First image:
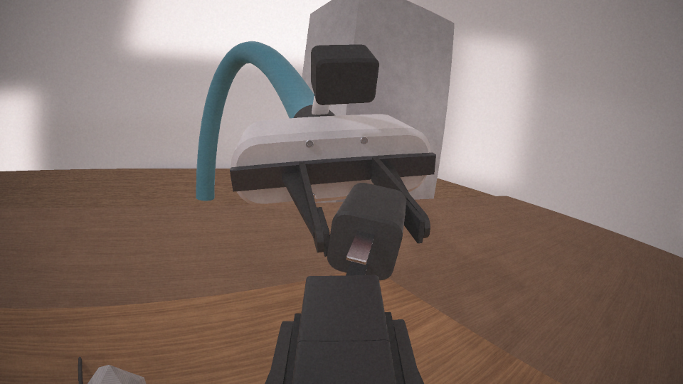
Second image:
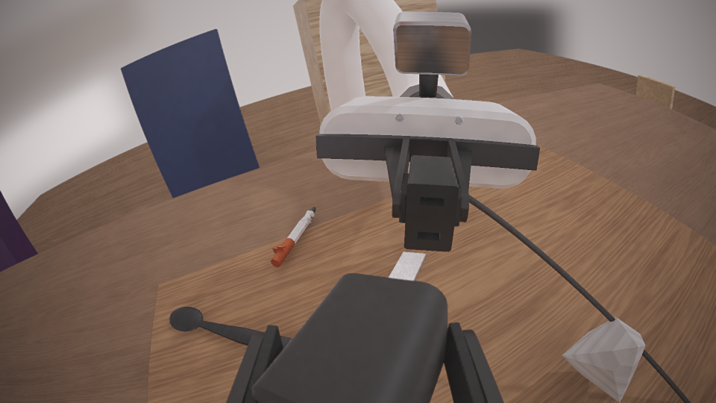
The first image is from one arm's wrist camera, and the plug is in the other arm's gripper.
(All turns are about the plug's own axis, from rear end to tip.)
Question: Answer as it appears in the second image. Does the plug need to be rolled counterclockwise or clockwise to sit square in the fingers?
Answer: Clockwise
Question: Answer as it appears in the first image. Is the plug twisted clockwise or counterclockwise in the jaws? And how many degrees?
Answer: 10° clockwise
